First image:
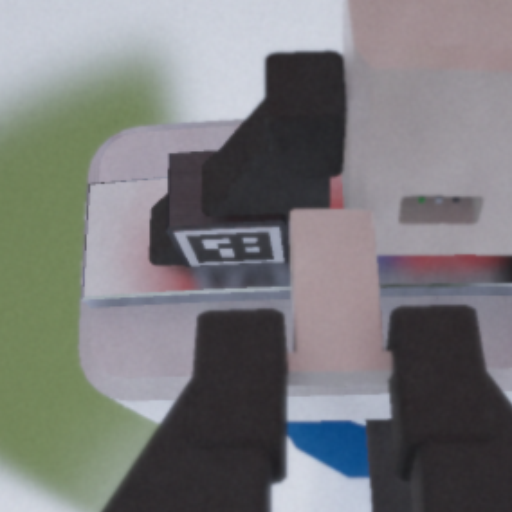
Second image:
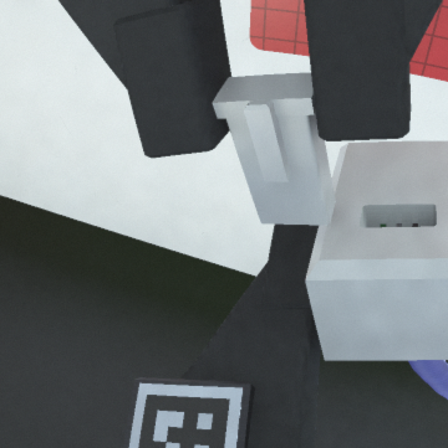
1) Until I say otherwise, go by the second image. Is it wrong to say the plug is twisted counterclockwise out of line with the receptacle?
Yes
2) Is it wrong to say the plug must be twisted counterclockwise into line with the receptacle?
No
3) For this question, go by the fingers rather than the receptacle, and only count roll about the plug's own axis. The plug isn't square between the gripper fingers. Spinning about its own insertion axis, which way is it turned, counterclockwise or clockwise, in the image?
clockwise
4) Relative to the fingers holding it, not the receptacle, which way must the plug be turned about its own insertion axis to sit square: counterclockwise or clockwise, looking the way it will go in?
Counterclockwise
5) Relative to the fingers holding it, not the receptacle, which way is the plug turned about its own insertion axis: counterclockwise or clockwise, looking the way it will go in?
Clockwise
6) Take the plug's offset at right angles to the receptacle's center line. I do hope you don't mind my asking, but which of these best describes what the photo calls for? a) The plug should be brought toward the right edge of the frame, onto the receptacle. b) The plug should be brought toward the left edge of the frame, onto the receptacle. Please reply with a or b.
a
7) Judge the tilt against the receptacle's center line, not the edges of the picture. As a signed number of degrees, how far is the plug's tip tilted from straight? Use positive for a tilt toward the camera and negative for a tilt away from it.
-11°
